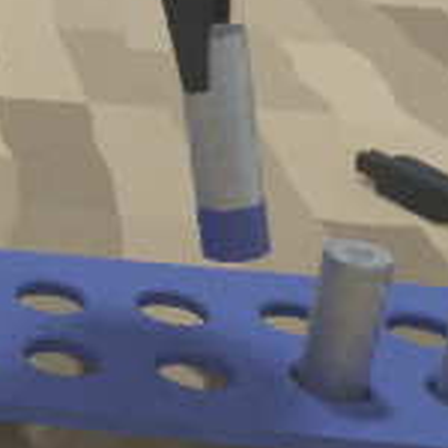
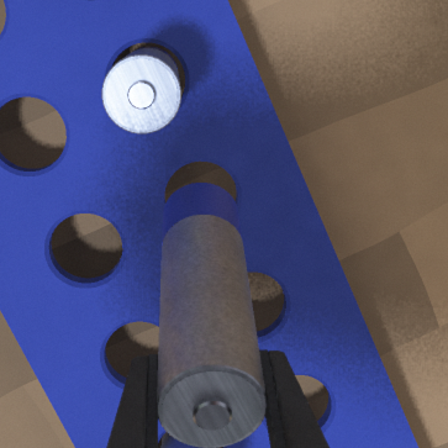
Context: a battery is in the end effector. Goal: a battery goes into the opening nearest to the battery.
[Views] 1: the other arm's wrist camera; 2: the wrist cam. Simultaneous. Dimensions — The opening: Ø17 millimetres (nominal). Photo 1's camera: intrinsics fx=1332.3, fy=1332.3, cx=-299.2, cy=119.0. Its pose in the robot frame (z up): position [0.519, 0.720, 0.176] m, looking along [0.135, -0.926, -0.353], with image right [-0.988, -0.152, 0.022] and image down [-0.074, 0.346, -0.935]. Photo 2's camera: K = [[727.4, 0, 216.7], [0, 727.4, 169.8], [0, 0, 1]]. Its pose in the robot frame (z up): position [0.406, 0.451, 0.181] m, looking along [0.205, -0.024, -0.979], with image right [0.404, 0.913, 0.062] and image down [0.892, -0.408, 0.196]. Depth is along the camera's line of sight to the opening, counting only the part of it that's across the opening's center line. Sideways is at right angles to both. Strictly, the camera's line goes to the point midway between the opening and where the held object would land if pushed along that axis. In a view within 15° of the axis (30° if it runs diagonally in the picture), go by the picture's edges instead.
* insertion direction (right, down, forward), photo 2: [-0.06, -0.20, 0.98]
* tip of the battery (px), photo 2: x=200, y=214
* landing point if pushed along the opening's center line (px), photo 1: x=214, y=370
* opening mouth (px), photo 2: x=201, y=198
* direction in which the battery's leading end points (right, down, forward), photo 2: [-0.05, -0.45, 0.89]
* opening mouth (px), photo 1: x=195, y=367
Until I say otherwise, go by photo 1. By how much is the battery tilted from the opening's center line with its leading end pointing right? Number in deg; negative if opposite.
+14.8
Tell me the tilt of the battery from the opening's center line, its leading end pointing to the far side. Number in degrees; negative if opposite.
-2.9
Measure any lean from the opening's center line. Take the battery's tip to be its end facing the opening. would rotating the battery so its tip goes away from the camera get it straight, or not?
yes
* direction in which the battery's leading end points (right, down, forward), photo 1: [0.19, 0.96, 0.20]
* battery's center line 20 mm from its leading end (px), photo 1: x=225, y=165
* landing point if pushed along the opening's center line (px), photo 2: x=195, y=181
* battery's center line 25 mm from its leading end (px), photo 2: x=205, y=293
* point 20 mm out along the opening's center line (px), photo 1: x=209, y=289
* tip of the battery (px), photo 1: x=236, y=252
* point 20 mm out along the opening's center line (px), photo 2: x=205, y=221
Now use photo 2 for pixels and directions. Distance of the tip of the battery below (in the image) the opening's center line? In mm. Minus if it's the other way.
-4
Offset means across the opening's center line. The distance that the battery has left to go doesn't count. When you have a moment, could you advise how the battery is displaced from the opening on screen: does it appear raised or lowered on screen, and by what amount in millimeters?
Raised, 4 mm
